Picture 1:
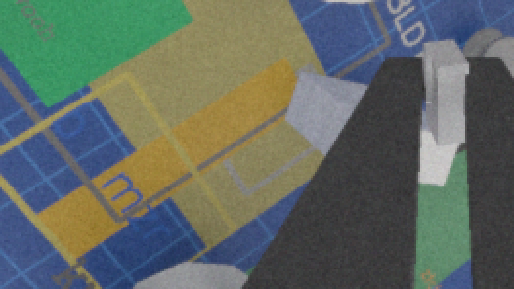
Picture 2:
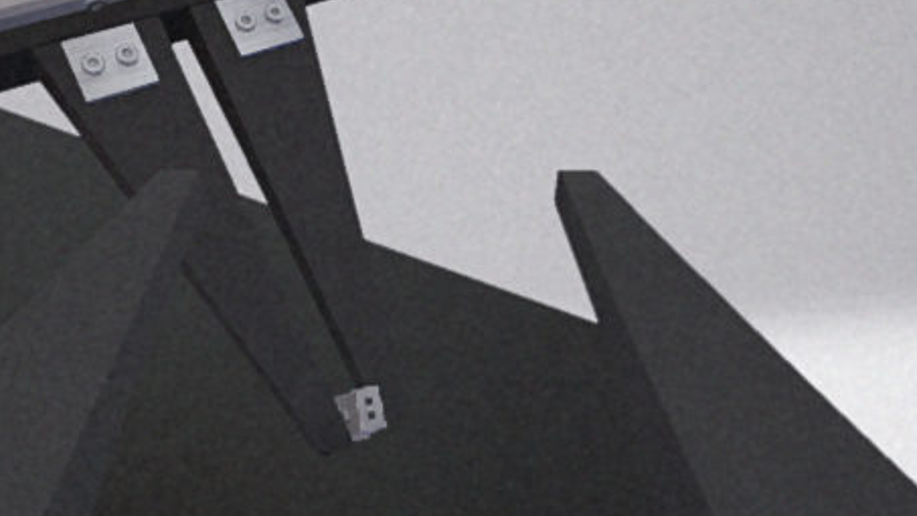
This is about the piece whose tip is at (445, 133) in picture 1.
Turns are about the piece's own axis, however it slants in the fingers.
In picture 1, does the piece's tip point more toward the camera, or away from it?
Away
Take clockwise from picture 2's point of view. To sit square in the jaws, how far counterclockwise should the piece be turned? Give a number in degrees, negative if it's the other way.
15
